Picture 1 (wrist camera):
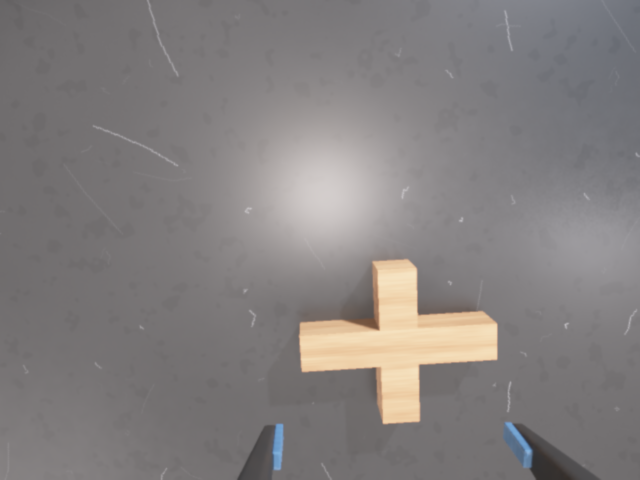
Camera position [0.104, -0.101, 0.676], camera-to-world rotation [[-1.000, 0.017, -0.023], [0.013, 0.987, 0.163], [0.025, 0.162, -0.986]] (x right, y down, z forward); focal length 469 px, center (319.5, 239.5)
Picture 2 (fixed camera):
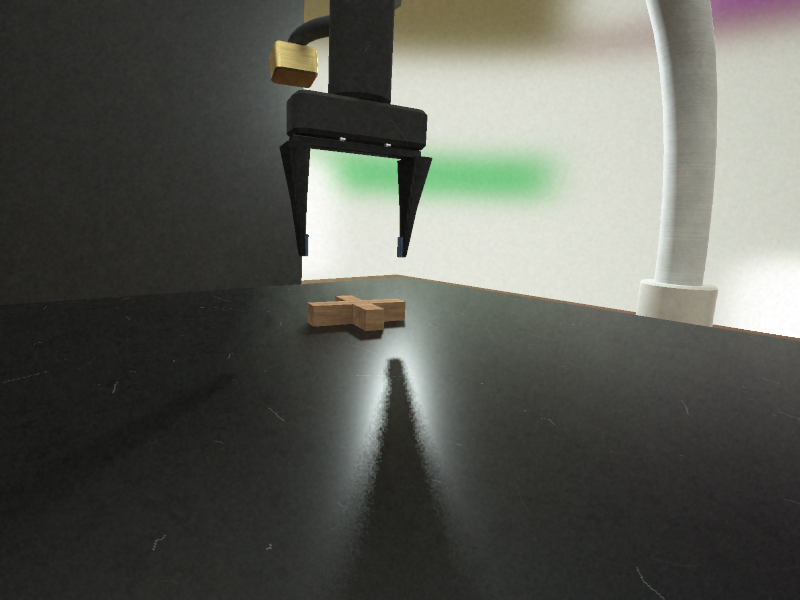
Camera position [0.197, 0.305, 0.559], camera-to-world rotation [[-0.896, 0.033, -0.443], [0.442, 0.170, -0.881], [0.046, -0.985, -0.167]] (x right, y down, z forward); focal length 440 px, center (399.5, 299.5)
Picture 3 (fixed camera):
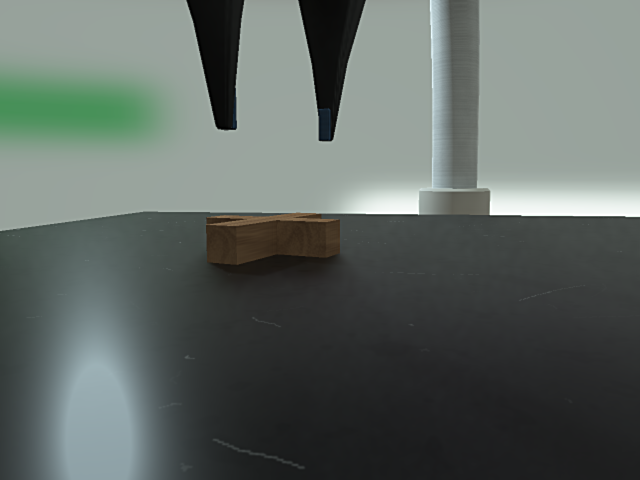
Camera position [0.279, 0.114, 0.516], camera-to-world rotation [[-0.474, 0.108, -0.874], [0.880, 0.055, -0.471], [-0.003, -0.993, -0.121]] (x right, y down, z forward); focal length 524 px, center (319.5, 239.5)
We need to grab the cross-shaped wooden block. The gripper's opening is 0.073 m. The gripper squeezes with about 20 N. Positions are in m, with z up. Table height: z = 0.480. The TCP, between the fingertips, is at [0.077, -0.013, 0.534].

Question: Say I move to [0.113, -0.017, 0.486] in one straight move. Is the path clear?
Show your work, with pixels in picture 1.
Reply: Path of the gripper's tip: [393, 430] to [289, 362]
Height above the table: 0.054 m to 0.006 m
After 0.048 m, a finger hits the cross-shaped wooden block at [399, 378].
Answer: No
